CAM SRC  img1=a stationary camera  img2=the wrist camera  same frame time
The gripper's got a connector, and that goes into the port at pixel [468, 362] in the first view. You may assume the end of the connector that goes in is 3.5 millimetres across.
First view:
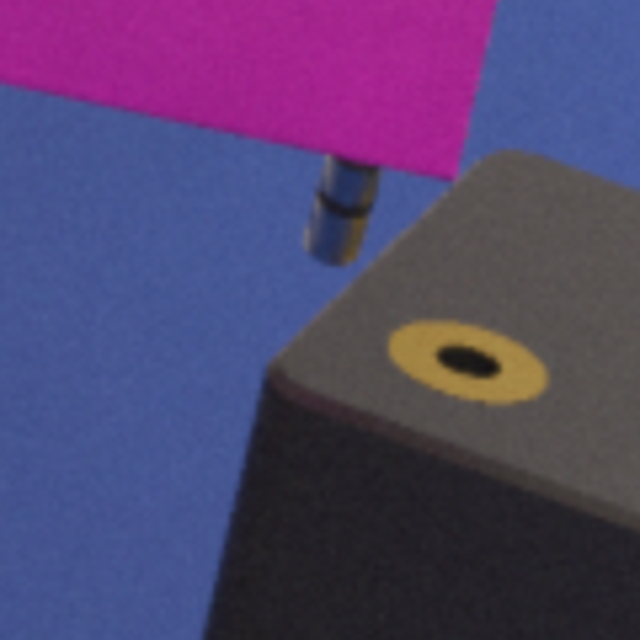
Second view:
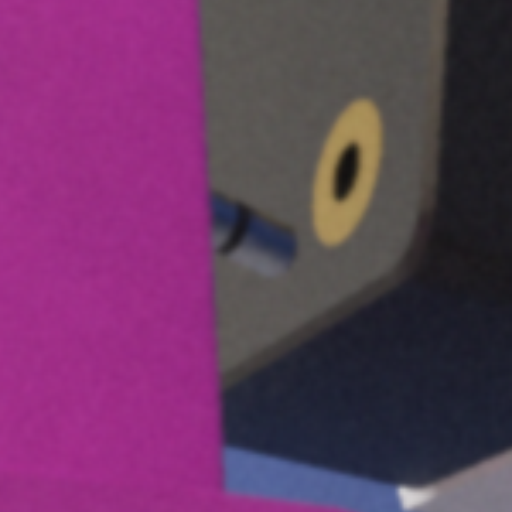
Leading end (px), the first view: (329, 253)
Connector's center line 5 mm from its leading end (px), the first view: (347, 189)
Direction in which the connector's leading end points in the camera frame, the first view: [-0.30, 0.73, 0.62]
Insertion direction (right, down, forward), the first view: [-0.27, 0.86, 0.44]
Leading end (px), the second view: (286, 254)
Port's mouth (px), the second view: (346, 172)
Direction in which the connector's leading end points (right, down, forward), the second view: [0.82, 0.41, 0.39]
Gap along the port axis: 5.9 mm
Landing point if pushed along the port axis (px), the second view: (369, 276)
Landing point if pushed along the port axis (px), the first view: (308, 339)
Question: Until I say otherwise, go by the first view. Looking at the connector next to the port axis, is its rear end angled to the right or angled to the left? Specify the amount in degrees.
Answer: 2° right
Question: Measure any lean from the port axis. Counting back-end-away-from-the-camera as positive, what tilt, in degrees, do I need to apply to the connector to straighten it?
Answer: 13 degrees
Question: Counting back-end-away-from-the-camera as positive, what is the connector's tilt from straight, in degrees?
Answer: -13 degrees
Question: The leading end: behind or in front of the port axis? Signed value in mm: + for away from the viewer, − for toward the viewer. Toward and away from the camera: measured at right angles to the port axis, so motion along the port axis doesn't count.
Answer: -2.4
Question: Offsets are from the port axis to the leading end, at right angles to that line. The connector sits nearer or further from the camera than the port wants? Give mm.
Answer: Nearer, 2.4 mm.
